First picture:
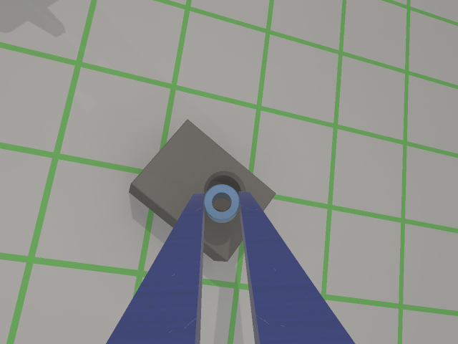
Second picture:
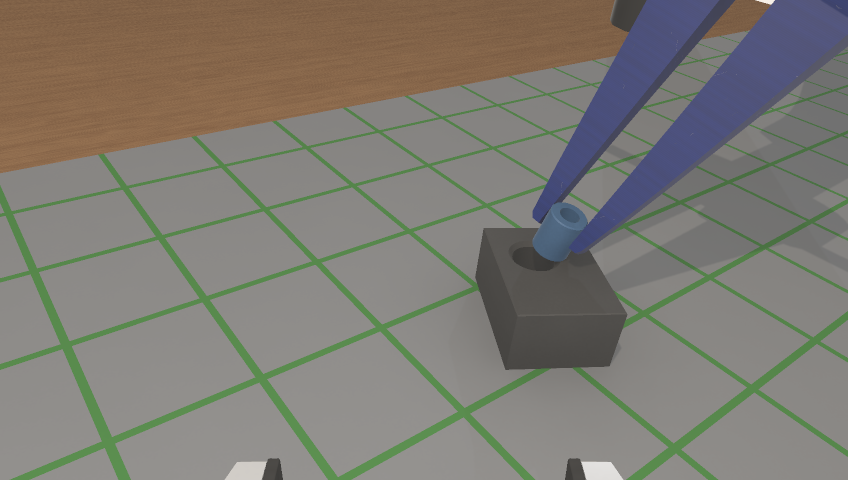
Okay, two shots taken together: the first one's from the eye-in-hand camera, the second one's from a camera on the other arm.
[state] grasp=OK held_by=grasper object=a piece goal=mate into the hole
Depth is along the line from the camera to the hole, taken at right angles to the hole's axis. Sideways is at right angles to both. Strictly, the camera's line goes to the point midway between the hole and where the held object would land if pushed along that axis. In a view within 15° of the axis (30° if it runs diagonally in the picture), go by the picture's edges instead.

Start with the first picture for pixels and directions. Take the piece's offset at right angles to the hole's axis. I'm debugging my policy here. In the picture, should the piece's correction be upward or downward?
Upward
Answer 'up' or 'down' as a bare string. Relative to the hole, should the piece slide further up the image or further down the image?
up
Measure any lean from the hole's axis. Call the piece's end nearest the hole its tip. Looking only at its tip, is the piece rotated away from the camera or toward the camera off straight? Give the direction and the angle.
Away from the camera, 14°
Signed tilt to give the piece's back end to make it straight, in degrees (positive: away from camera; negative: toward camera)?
+14°
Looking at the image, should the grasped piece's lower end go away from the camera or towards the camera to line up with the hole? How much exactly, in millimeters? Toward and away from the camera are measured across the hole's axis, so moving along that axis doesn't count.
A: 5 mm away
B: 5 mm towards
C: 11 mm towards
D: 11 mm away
A
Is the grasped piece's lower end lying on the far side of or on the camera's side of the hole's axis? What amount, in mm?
5 mm to the camera's side
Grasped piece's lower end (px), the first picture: (221, 206)
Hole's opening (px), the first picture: (225, 192)
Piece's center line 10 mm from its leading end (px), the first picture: (221, 203)
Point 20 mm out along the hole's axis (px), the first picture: (239, 184)
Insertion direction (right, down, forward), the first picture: [-0.27, 0.20, 0.94]
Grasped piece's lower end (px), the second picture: (550, 247)
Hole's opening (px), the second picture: (534, 255)
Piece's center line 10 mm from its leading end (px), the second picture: (562, 227)
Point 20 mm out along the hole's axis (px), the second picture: (545, 206)
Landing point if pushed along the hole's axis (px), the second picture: (549, 251)
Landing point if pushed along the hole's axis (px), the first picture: (220, 206)
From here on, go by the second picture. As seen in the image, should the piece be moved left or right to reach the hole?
Left
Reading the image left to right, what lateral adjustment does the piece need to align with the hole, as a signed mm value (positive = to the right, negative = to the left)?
-5 mm
